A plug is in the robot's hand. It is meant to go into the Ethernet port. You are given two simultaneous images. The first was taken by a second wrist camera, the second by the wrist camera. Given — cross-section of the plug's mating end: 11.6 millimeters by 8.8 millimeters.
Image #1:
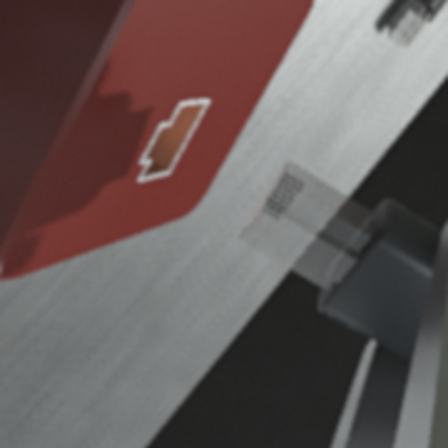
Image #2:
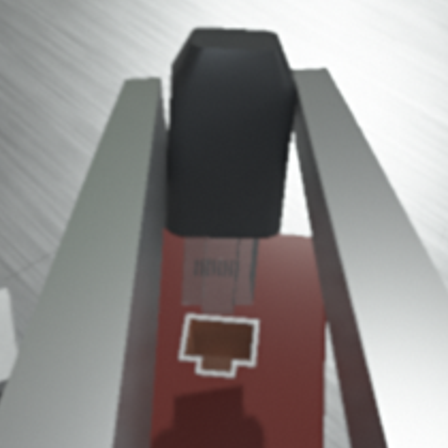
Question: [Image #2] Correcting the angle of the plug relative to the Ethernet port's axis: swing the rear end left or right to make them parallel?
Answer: left
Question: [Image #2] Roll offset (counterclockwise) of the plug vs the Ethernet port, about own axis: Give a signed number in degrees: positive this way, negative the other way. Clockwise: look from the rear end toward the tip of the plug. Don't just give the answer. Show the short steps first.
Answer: Across its tip, its midline runs from (181, 291) to (250, 292)
Matched to the Ethernet port, that would run from (182, 287) to (250, 296)
So it's rolled about 9° counterclockwise
Answer: 9
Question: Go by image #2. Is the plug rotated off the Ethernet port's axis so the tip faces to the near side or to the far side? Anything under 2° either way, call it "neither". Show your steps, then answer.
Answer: If it were straight, the plug would be seen about 29° from end-on
It's seen about 49° from end-on
Its rear end leans 49 - 29 = 20° to the far side, so its tip points to the near side
Answer: near side
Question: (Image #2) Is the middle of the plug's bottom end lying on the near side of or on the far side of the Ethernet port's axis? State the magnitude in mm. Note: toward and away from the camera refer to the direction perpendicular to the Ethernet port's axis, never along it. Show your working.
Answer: Image #2: tip at (216, 292), Ethernet port at (219, 339)
Image #1: tip at (263, 198), Ethernet port at (174, 139)
Let g be the gap along the axis, d the offset away from image #2's camera, and s the offset to the right in image #2
s ≈ 0.3 mm
In image #2 it looks 7.4 mm out along the axis: 0.43 g + 0.9 d = 7.4
In image #1 it looks 14.2 mm out along the axis: 0.93 g + 0.29 d + 0.21 s = 14.2
Solving: g = 14.8 mm, d = 1.1 mm
Answer: 1.1 mm to the far side
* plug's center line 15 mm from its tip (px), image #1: (351, 252)
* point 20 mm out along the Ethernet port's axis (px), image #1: (289, 220)
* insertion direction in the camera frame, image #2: [0.03, 0.74, 0.68]
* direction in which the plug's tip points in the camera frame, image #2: [-0.07, 0.92, 0.38]
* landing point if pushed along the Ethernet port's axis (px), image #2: (220, 333)
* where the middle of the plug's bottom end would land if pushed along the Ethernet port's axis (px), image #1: (178, 139)
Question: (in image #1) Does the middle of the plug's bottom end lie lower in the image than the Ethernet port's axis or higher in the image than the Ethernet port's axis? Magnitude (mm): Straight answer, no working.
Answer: 0.4 mm higher
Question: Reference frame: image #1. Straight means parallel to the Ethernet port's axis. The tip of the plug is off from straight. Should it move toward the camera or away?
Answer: away
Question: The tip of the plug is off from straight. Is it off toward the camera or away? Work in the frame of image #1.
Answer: toward
